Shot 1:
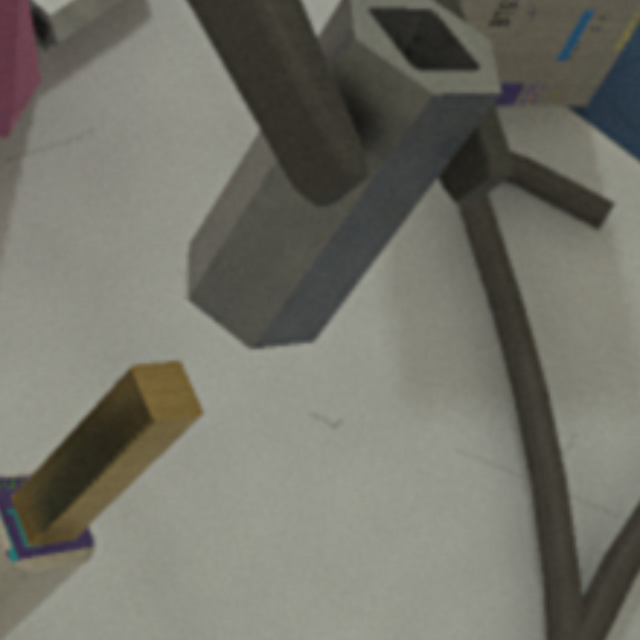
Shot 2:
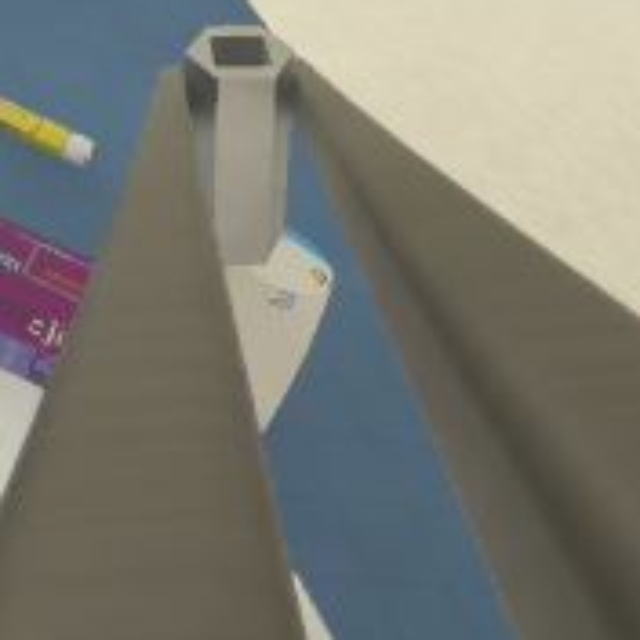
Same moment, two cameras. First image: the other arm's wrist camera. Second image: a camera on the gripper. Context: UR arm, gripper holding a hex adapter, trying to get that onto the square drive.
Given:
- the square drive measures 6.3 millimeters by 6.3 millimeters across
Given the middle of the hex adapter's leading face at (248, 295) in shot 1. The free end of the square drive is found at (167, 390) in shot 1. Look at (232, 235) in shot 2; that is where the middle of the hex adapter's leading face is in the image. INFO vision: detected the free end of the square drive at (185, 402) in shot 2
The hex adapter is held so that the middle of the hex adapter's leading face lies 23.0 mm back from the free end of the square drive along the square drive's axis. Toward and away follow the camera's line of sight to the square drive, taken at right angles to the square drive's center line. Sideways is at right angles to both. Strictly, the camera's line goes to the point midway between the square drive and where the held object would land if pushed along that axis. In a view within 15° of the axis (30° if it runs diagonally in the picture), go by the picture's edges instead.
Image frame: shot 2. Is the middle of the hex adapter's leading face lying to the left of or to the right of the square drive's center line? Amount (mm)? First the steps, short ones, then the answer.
Leading end at (232, 235), square drive at (185, 402)
Gap along the axis ≈ 23.0 mm
Pushed straight on, it lands at (236, 380)
Its miss has a component of 52.1 px right
Scale that way ≈ 7.43 px/mm
Offset = 52.1 / 7.43 = 7.0 mm
So: right, 7.0 mm
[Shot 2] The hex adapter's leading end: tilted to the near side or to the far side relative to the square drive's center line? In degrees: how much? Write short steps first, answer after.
Leading end at (232, 235)
20 mm back along its center line: (237, 107)
If it were straight, that would be at (228, 96)
The difference has a component of 9.9 px to the near side
At about 3.92 px/mm, that's 9.9 / 3.92 = 2.5 mm
Its tail end leans asin(2.5 / 20) = 7° that way, so its leading end points to the far side
So: far side, 7°
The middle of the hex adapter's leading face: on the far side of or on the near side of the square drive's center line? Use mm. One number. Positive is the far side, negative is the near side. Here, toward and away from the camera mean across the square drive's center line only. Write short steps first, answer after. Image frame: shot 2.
Shot 2: leading end at (232, 235), square drive at (185, 402)
Shot 1: leading end at (248, 295), square drive at (167, 390)
Let g be the gap along the axis, d the offset away from shot 2's camera, and s the offset to the right in shot 2
s ≈ 7.0 mm
In shot 2 it looks 19.3 mm out along the axis: 0.72 g + 0.69 d - 0.02 s = 19.3
In shot 1 it looks 10.4 mm out along the axis: 0.7 g - 0.41 d - 0.58 s = 10.4
Solving: g = 23.1 mm, d = 4.1 mm
So: 4.1
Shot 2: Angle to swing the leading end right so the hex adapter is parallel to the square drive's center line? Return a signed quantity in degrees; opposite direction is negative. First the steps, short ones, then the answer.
Leading end at (232, 235)
20 mm back along its center line: (237, 107)
If it were straight, that would be at (228, 96)
The difference has a component of 7.9 px right
At about 8.15 px/mm, that's 7.9 / 8.15 = 1.0 mm
Its tail end leans asin(1.0 / 20) = 3° that way, so its leading end points left
So: 3
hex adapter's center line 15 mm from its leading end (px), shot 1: (335, 168)
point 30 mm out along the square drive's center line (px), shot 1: (343, 210)
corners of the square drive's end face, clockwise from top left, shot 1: (129, 365), (180, 360), (205, 415), (153, 421)
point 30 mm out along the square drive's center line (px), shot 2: (176, 207)
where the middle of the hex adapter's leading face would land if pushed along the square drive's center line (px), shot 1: (120, 428)
